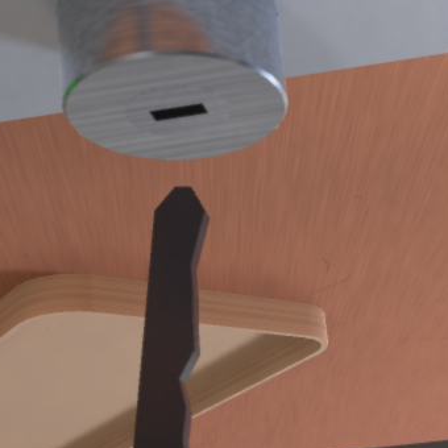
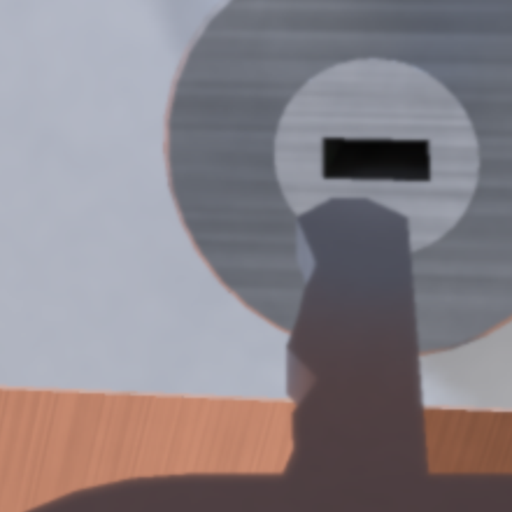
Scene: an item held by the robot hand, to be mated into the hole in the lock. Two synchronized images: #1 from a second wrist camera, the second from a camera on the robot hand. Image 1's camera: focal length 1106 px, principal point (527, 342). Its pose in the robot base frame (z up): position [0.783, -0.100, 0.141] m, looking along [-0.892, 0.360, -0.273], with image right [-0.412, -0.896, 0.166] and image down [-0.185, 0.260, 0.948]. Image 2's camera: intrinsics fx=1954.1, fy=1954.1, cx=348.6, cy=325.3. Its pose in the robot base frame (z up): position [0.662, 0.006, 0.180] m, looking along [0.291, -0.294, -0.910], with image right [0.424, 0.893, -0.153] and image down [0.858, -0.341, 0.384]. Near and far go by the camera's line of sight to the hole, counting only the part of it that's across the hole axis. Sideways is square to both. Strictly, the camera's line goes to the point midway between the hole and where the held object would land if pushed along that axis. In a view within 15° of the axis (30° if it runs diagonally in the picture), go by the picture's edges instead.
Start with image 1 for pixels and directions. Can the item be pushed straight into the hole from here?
No. Tilt the item's rear end 9 degrees right, pivoting on its tip. Then guide it straight in.
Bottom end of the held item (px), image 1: (185, 190)
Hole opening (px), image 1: (178, 111)
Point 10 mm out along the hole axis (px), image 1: (185, 187)
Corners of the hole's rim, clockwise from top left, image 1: (148, 110), (202, 102), (208, 112), (155, 121)
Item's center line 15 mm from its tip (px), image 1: (175, 312)
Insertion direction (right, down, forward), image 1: [-0.17, -0.95, 0.27]
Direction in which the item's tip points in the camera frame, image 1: [-0.01, -0.96, 0.28]
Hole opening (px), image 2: (376, 159)
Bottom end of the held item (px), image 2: (349, 218)
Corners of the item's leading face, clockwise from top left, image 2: (331, 197), (366, 197), (366, 238), (332, 238)
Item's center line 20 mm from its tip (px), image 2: (349, 373)
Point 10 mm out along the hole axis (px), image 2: (350, 216)
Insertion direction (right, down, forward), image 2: [0.15, -0.38, 0.91]
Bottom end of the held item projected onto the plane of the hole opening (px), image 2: (376, 159)
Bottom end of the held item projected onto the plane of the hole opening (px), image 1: (178, 111)
